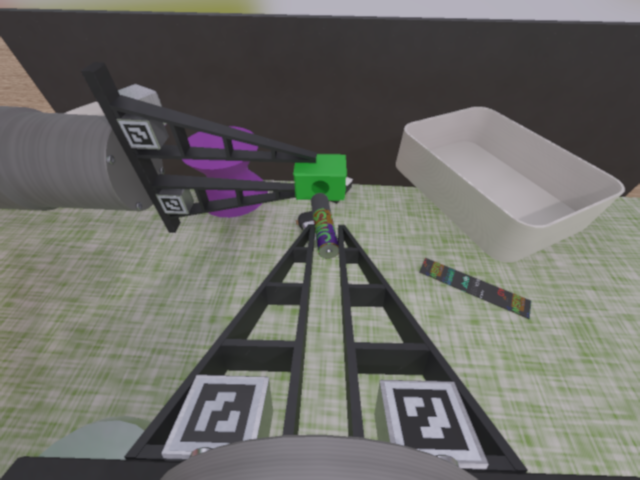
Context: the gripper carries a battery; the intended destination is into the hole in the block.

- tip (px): (319, 200)
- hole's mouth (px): (320, 187)
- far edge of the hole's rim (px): (320, 195)
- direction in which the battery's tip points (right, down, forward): [-0.11, -0.66, 0.74]
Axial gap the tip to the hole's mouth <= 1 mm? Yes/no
no
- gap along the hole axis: 8.3 mm
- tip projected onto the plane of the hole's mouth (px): (319, 191)
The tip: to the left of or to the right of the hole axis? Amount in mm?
left, 0.3 mm
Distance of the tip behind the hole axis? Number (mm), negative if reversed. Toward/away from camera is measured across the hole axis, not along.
+2.6
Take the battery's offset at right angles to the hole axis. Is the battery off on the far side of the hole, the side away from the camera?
Yes
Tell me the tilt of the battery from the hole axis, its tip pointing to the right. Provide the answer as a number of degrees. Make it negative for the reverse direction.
-7
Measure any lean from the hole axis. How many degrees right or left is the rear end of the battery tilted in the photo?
7° right.
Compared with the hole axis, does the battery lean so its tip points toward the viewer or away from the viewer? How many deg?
away, 8 degrees
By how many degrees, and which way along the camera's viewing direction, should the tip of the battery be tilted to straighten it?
8° toward the camera
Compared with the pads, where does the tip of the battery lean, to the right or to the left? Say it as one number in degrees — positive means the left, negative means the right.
+8
